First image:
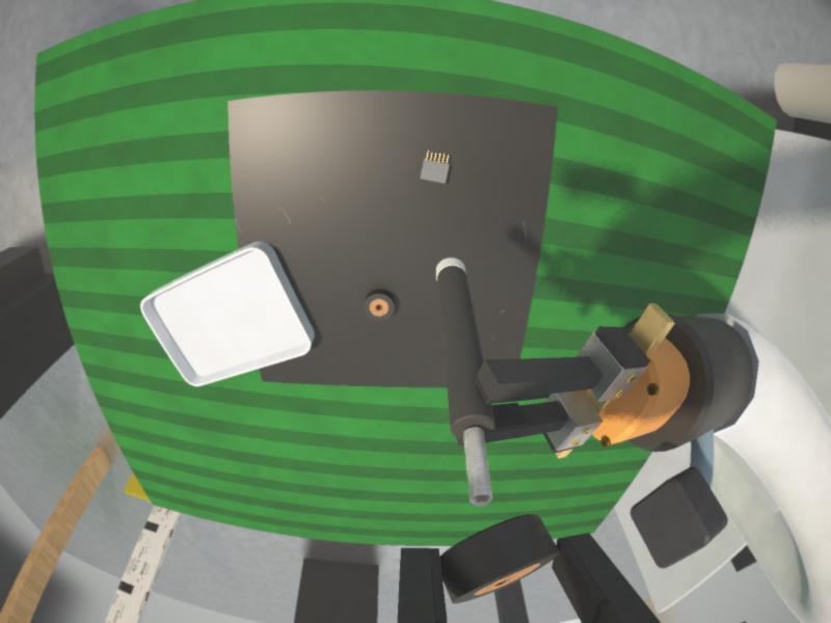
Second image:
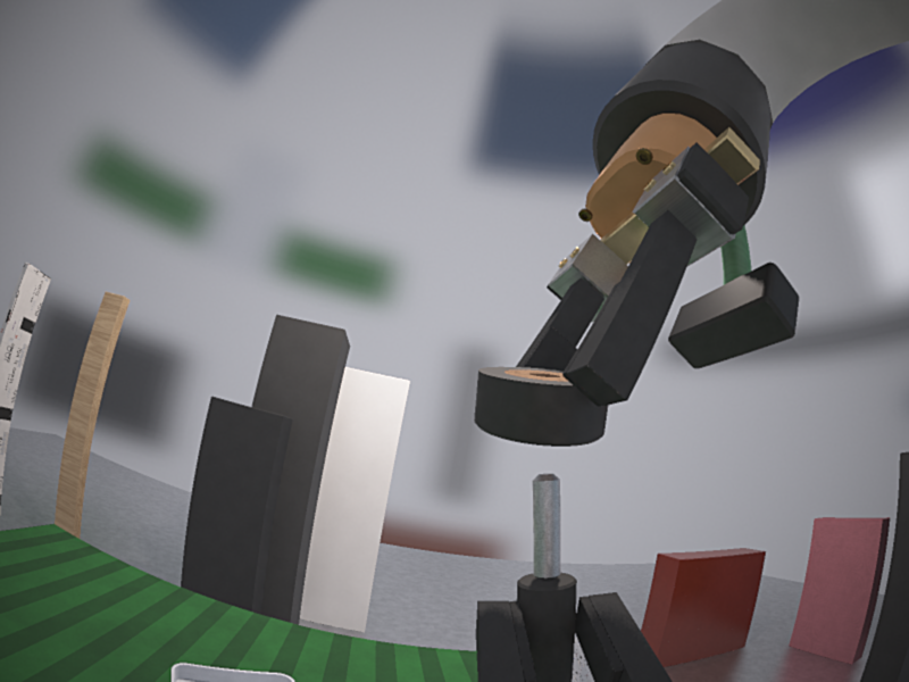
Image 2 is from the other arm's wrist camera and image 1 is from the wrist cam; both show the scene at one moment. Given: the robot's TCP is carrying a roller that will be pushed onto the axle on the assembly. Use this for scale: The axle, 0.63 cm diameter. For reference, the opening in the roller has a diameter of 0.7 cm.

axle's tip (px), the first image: (481,504)
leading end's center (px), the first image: (488,541)
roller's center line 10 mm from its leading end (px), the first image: (504,573)
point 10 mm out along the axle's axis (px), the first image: (485,537)
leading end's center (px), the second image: (539,428)
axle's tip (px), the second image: (546,473)
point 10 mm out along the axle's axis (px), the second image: (544,430)
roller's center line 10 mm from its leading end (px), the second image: (543,384)
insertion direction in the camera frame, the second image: [0.01, 0.96, -0.27]
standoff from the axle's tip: 10.4 mm
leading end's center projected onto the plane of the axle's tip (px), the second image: (540,474)
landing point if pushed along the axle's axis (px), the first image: (484,506)

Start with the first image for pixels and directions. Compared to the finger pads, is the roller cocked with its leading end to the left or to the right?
left

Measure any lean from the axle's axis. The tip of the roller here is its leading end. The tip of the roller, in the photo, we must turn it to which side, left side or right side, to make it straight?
right

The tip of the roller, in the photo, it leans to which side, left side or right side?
left

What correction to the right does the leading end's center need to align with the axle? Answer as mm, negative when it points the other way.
-0.7

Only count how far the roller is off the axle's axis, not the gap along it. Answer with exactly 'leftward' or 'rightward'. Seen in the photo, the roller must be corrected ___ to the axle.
leftward

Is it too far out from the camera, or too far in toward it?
Too far out from the camera, 2.1 mm.

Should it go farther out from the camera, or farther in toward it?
Farther in toward the camera, 2.1 mm.

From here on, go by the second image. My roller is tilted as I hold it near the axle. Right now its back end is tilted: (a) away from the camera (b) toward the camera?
b
